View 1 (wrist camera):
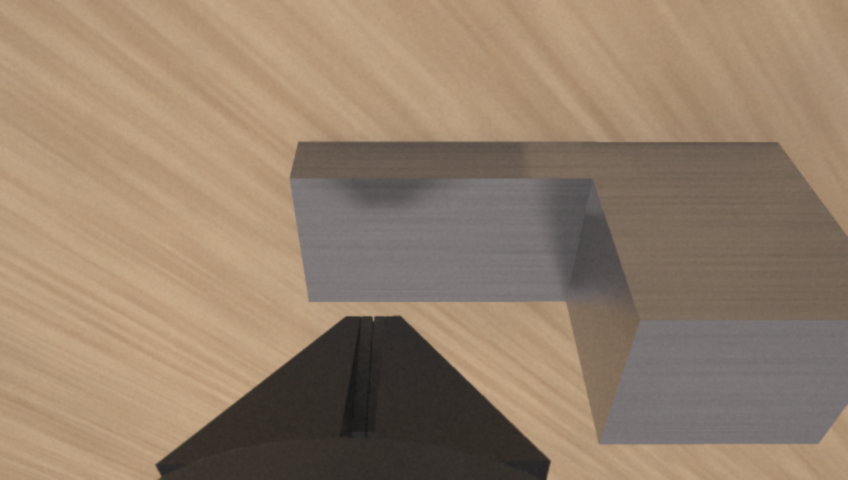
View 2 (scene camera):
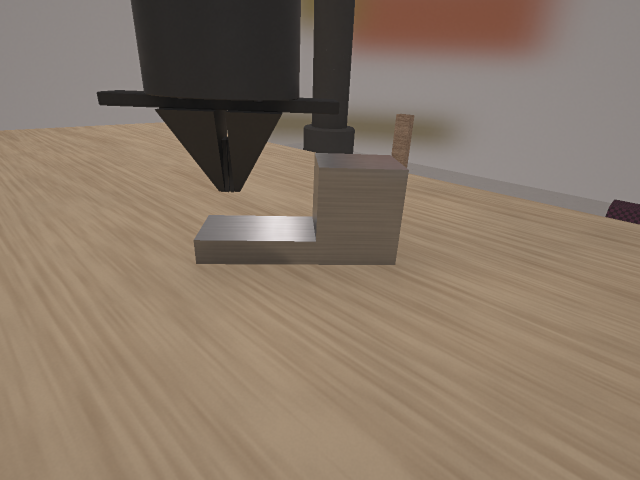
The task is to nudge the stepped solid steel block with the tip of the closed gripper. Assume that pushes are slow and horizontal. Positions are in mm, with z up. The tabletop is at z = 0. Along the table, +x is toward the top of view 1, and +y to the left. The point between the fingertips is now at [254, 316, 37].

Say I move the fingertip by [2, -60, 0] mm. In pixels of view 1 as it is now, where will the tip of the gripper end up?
[663, 320]

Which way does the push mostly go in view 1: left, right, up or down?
right

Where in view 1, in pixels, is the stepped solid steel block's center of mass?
[619, 267]

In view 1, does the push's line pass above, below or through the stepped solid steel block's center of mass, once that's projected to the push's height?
Through it

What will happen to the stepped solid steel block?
It slides along with almost no turn.

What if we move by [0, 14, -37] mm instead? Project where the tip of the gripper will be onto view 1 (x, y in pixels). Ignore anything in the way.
[326, 217]

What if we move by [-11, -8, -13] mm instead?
[412, 316]

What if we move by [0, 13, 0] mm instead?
[311, 329]

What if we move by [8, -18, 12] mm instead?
[462, 347]

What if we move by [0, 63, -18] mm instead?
[102, 271]
